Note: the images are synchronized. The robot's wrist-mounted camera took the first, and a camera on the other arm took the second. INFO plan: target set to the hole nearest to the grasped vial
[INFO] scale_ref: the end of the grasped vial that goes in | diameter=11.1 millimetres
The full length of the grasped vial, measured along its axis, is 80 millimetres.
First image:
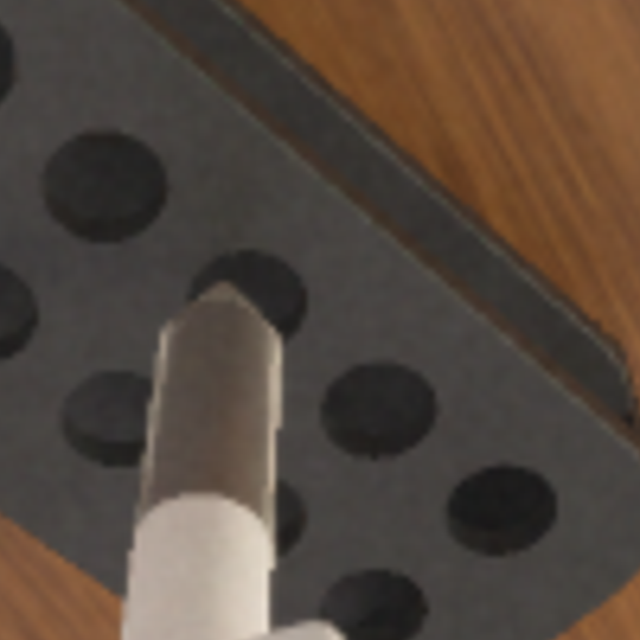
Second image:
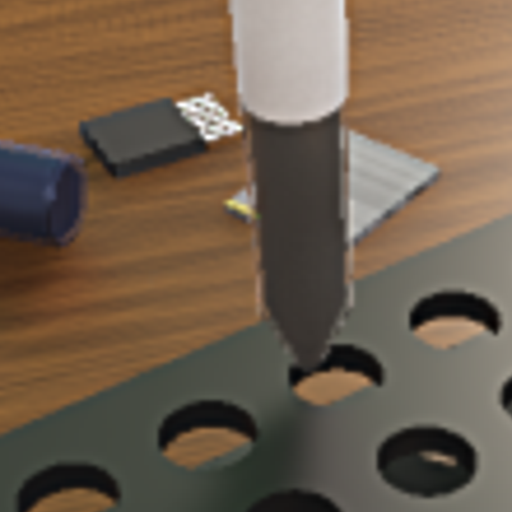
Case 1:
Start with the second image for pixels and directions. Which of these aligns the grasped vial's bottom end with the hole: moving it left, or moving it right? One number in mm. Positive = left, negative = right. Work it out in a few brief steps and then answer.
Tip at [308, 363], hole at [336, 374]
Gap along the axis ≈ 3.2 mm
Pushed straight in, it lands at [309, 383]
Its miss has a component of 27.1 px left
Scale that way ≈ 8.22 px/mm
Offset = 27.1 / 8.22 = 3.3 mm
So: -3.3
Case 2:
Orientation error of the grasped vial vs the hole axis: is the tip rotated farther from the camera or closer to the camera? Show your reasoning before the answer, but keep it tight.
If it were straight, the grasped vial would be seen about 49° from end-on
It's seen about 45° from end-on
Its tail end leans 49 - 45 = 4° closer to the camera, so its tip points farther from the camera
So: Farther
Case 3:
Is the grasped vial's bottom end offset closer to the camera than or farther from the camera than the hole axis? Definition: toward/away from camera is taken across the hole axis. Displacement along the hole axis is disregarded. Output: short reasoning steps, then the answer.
The second image: tip at [308, 363], hole at [336, 374]
The first image: tip at [224, 295], hole at [246, 303]
Let g be the gap along the axis, d the offset away from the second image's camera, and s the offset to the right in the second image
s ≈ -3.3 mm
In the second image it looks 1.3 mm out along the axis: 0.75 g + 0.66 d + 0.01 s = 1.3
In the first image it looks -2.0 mm across the axis (right is positive): 0.99 d + 0.16 s = -2.0
Solving: g = 3.1 mm, d = -1.5 mm
So: Closer
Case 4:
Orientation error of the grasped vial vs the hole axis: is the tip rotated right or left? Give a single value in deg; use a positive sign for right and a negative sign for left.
+1
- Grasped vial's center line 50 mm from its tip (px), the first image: [195, 633]
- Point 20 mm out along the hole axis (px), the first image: [254, 422]
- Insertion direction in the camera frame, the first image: [-0.02, -0.64, 0.77]
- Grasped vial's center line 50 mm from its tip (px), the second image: [287, 1]
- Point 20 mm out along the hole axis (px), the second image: [334, 242]
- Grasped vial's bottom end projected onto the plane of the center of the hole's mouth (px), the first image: [223, 278]
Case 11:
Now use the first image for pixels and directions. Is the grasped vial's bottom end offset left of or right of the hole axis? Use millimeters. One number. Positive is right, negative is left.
-2.1
